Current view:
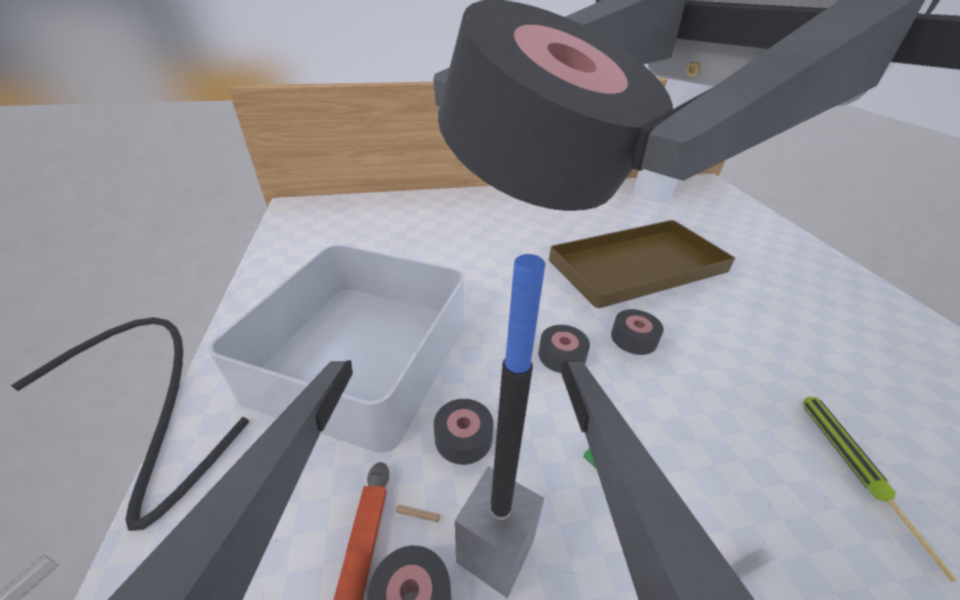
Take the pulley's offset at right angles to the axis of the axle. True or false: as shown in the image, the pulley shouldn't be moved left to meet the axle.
True
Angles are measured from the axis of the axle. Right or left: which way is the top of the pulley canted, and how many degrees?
Right, 19 degrees
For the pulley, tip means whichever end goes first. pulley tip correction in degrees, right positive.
19
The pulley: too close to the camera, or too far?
Too close
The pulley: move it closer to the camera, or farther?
Farther
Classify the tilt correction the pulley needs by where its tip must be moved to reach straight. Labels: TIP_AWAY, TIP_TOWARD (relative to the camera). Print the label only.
TIP_TOWARD
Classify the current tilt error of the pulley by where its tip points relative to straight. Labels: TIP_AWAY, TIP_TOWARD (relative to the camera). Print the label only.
TIP_AWAY
